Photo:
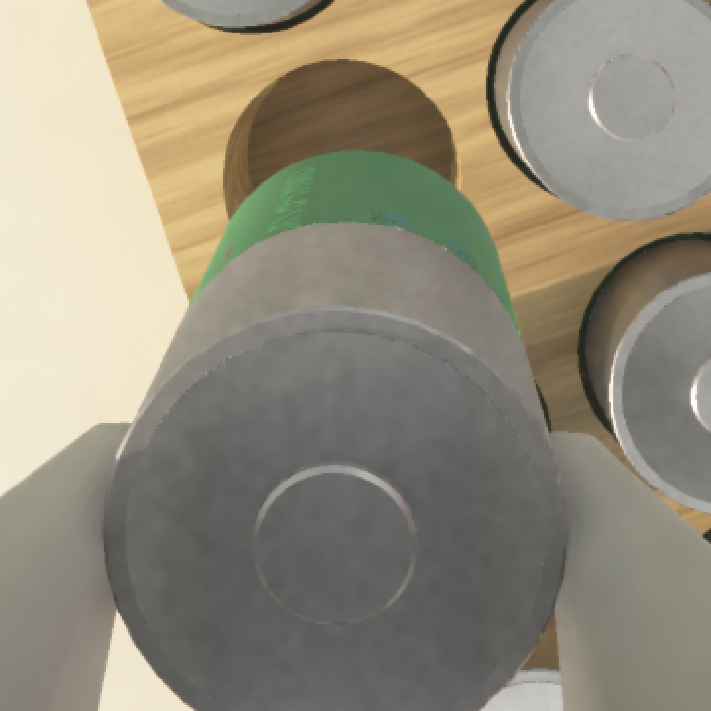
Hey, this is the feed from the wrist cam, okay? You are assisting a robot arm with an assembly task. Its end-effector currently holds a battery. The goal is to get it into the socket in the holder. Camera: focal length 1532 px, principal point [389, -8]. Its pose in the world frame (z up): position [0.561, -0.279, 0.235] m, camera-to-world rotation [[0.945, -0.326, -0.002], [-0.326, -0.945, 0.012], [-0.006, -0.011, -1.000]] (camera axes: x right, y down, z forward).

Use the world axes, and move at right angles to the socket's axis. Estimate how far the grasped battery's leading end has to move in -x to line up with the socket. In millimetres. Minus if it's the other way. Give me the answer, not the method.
1.2
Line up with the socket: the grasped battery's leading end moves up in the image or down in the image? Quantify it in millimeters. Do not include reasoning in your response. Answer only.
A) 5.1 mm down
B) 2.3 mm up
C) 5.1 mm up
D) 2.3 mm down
C
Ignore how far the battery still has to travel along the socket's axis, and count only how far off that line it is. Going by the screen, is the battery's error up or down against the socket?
The error is down on the screen.
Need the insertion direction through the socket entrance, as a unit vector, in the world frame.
[0.00, 0.00, -1.00]
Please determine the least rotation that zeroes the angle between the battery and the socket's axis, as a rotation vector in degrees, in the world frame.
[-5, 1, 0]
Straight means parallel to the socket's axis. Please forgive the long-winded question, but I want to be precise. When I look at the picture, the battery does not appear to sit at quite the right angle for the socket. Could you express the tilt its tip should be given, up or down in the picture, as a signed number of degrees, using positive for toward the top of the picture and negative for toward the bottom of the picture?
-5°
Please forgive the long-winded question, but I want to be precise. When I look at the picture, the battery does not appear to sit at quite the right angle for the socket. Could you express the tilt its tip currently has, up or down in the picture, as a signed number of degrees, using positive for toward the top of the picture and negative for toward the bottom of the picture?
+5°
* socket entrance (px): [341, 178]
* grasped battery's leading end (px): [357, 294]
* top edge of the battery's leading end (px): [356, 149]
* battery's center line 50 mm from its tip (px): [335, 537]
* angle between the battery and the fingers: 18°
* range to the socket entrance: 18.2 cm
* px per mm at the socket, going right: 8.5
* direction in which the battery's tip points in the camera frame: [0.00, -0.07, 1.00]
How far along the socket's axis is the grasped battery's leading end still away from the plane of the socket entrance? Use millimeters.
Unclear from nearly end-on: roughly 39 to 58 mm. A side view would settle it.
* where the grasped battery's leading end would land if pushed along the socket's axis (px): [367, 222]
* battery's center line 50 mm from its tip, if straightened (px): [332, 463]
